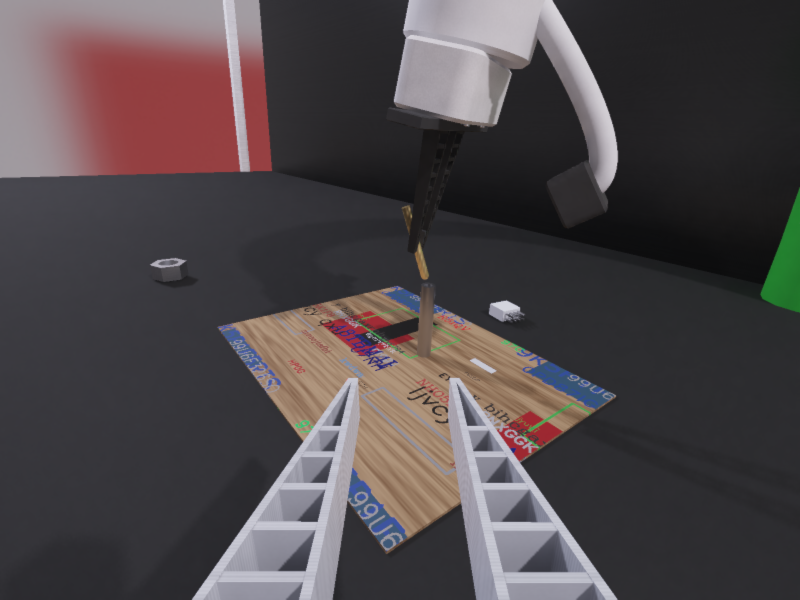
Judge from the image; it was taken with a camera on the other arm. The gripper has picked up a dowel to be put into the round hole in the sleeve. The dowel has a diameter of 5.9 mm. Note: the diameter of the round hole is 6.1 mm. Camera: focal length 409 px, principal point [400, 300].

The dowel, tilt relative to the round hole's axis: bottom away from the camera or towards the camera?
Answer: away
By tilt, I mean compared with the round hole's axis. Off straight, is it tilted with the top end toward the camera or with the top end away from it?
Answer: Top toward
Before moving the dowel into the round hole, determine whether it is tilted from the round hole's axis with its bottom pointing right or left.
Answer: right
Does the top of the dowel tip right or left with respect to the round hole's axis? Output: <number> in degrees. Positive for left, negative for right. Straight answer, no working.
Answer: +18
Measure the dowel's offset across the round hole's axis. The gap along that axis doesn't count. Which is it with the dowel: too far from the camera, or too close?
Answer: Too close to the camera, 6.8 mm.
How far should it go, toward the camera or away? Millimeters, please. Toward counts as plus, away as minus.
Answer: -6.8 mm
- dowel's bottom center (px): [425, 279]
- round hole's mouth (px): [428, 285]
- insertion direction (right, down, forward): [-0.04, 0.92, 0.38]
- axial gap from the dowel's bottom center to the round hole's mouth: 7.1 mm
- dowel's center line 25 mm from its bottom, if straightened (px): [428, 246]
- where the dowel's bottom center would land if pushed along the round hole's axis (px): [425, 288]
